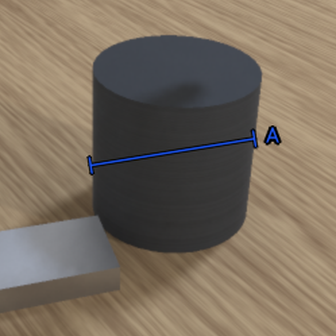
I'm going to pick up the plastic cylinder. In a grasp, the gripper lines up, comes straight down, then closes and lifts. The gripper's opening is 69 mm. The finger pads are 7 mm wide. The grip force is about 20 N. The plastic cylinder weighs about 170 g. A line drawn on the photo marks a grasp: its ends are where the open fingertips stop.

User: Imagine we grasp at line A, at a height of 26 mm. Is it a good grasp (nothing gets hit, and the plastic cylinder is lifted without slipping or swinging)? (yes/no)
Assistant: yes
